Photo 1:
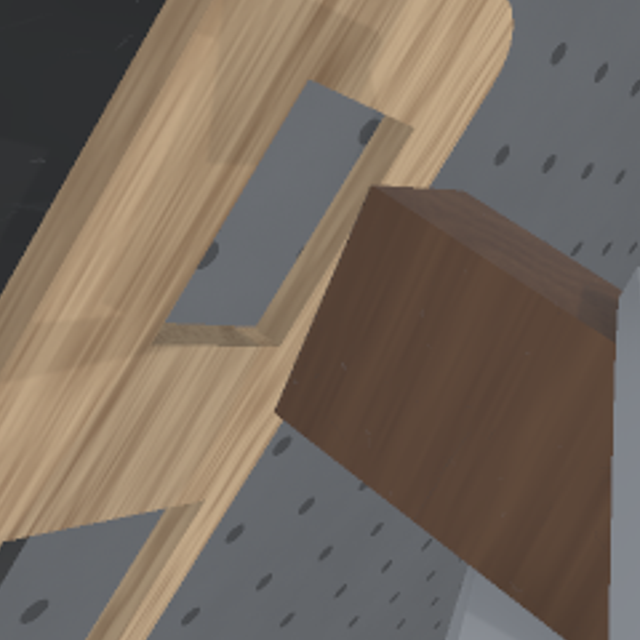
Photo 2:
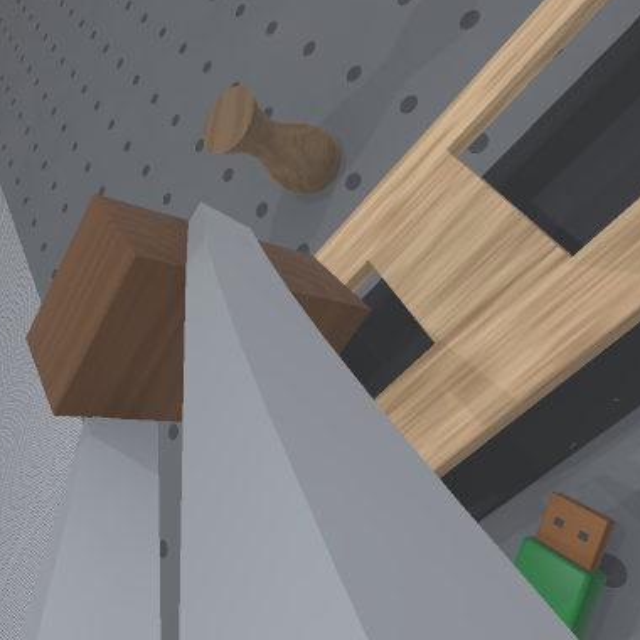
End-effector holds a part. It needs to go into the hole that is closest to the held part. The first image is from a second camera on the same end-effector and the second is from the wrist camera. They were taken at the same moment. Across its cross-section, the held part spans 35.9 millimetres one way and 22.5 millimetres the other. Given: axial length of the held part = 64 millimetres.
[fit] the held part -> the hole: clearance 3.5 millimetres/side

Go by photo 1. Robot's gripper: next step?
Swing the part's tail end 3° toward the bottom of the picture and 3° to the far side, pivoting on its tip. Turn it 9° clockwise, as seen from its tail end. Then slide it straight in.
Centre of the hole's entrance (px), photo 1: (292, 228)
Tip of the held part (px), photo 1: (369, 296)
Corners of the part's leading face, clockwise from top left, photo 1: (370, 186), (458, 191), (369, 385), (275, 408)
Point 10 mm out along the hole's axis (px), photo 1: (340, 265)
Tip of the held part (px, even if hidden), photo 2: (302, 340)
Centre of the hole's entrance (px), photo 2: (342, 354)
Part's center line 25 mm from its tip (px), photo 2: (226, 327)
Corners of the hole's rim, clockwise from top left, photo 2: (368, 259), (435, 343), (315, 452), (268, 363)
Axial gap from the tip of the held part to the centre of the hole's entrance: 16.4 mm
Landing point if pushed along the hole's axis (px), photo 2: (343, 351)
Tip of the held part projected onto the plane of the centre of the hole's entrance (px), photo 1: (291, 234)
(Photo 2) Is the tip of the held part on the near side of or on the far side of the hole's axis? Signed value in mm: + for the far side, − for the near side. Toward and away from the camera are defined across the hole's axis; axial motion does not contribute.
-0.3
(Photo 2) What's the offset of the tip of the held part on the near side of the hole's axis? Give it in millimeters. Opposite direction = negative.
0.3
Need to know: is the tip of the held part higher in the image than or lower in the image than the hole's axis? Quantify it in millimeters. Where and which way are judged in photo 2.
1.1 mm higher
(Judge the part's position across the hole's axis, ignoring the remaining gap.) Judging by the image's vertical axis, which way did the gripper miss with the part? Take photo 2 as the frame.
Up
